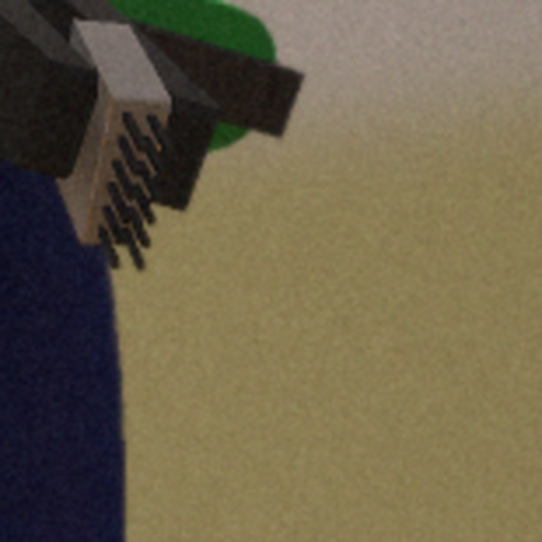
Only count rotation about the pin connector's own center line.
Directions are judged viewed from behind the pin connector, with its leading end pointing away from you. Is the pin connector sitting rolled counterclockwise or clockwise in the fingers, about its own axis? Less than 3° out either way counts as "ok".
Clockwise

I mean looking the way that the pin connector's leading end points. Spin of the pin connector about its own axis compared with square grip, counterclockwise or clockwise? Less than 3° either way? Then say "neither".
Clockwise

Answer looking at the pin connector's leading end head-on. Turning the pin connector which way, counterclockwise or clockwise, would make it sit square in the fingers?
Clockwise

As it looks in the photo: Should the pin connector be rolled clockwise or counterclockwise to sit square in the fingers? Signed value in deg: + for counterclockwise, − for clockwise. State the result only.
-11.7
